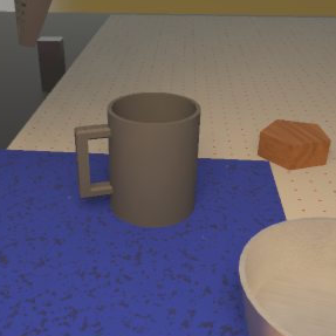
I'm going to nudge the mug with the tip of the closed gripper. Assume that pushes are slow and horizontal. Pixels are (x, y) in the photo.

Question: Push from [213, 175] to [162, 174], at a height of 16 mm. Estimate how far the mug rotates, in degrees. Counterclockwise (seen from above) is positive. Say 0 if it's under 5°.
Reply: 17

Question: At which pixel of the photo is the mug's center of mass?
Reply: [146, 165]
